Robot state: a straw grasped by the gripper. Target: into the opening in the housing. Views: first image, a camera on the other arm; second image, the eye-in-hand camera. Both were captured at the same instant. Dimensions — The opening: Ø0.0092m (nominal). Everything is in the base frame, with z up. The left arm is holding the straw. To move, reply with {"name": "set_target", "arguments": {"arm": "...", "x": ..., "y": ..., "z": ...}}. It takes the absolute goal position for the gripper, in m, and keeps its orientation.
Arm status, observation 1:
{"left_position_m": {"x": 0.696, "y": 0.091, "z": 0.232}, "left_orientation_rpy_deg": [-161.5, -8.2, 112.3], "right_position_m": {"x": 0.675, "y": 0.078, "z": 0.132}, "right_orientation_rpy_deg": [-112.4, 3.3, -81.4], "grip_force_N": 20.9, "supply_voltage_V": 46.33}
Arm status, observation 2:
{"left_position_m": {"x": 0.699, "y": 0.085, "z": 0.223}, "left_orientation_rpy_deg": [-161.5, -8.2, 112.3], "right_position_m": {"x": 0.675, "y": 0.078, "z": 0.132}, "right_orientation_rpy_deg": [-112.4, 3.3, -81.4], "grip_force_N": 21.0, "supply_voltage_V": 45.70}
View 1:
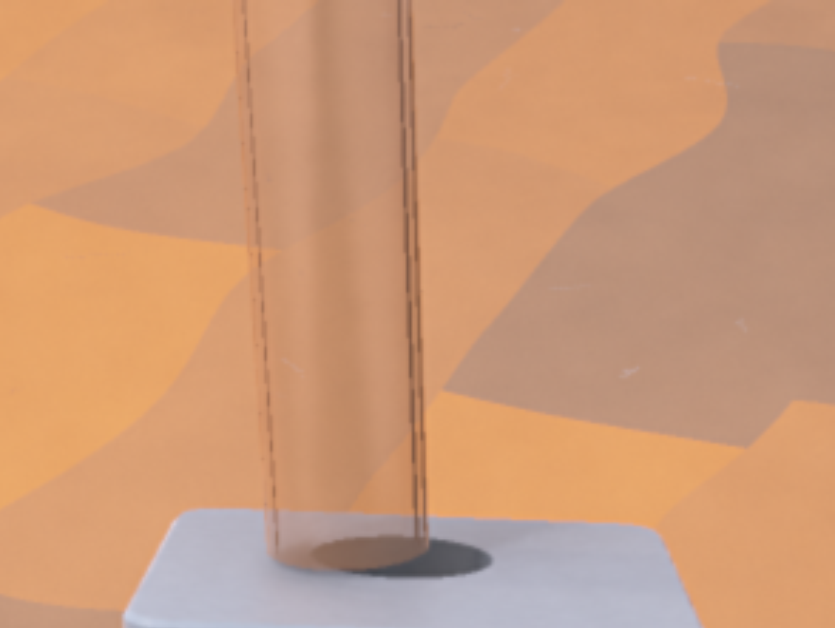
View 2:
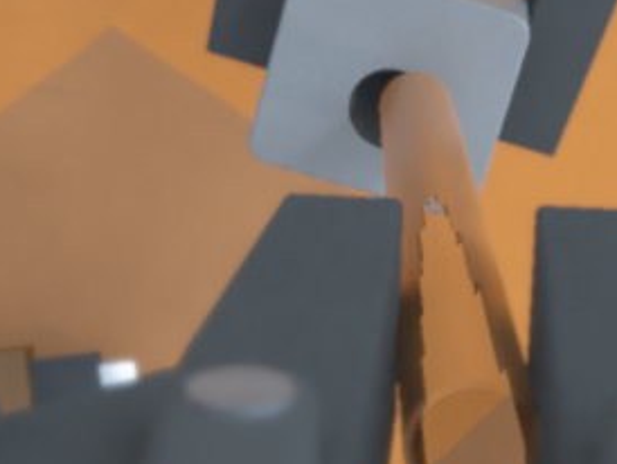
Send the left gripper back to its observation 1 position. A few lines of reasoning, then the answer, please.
Now at {"x": 0.699, "y": 0.085, "z": 0.223}
Move by {"x": -0.003, "y": 0.006, "z": 0.009}
x: 0.699 - 0.003 = 0.696
y: 0.085 + 0.006 = 0.091
z: 0.223 + 0.009 = 0.232
So: {"name": "set_target", "arguments": {"arm": "left", "x": 0.696, "y": 0.091, "z": 0.232}}
